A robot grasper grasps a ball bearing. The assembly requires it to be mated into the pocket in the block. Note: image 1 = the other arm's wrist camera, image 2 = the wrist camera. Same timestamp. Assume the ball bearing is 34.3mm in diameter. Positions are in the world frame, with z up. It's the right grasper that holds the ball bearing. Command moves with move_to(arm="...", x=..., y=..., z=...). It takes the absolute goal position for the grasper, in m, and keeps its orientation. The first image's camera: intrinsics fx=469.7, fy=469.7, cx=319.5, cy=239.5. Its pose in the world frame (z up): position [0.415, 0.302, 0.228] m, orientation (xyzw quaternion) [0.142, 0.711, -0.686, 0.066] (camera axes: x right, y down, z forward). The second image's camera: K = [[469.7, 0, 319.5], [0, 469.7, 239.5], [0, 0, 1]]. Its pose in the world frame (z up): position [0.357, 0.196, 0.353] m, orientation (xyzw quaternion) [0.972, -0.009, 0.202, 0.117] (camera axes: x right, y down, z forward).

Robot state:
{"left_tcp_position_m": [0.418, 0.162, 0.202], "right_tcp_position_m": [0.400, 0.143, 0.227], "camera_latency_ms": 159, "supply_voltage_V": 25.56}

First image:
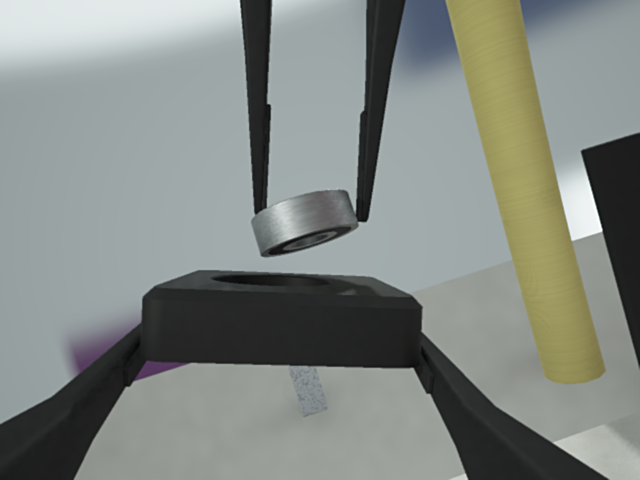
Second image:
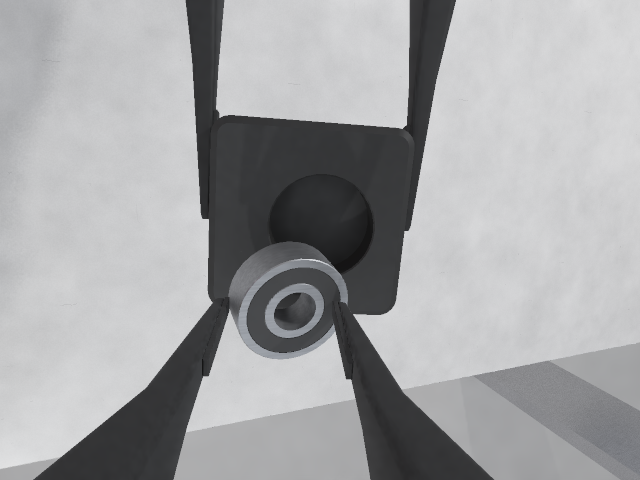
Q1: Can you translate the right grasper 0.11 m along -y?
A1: move_to(arm="right", x=0.400, y=0.033, z=0.227)
